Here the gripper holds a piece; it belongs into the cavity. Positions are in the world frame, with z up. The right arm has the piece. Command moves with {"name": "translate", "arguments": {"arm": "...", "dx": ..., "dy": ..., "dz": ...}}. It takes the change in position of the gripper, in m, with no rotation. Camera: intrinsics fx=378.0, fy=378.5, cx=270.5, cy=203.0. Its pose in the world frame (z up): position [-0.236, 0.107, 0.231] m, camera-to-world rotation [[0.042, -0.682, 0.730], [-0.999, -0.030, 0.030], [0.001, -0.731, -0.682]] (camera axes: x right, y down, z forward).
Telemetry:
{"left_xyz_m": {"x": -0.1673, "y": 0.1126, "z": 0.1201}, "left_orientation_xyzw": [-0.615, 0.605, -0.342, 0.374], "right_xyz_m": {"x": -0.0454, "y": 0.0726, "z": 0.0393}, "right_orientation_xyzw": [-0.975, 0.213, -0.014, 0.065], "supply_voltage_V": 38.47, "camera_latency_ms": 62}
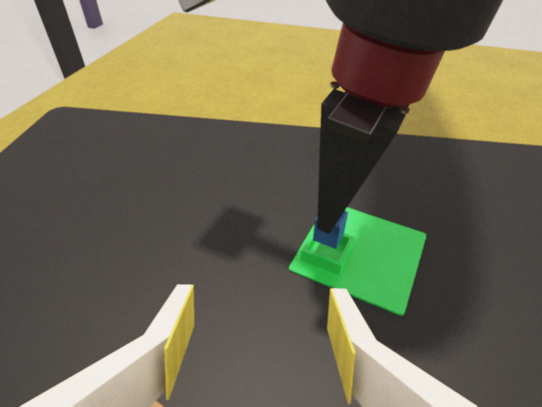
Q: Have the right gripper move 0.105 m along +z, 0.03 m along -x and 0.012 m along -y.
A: {"name": "translate", "arguments": {"arm": "right", "dx": -0.0300, "dy": -0.0120, "dz": 0.1050}}
